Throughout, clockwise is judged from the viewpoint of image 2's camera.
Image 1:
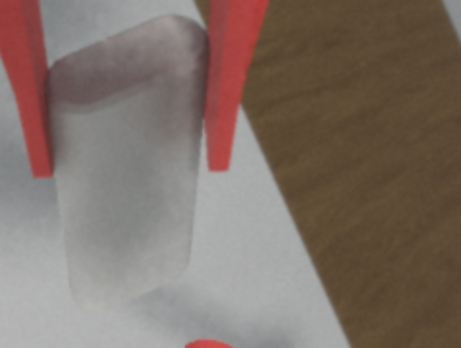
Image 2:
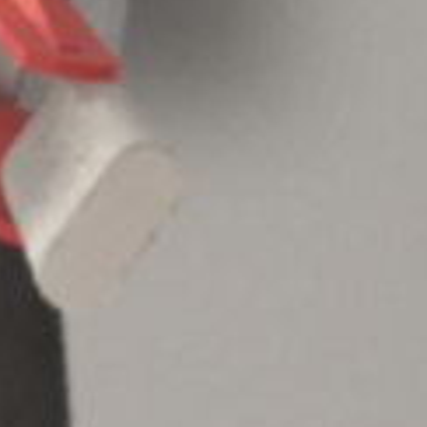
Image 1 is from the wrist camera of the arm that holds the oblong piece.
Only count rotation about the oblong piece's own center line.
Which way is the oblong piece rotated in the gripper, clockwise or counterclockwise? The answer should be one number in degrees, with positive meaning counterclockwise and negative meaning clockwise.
-26
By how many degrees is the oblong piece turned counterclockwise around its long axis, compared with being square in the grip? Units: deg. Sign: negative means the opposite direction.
-26
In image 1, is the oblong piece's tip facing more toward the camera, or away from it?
away
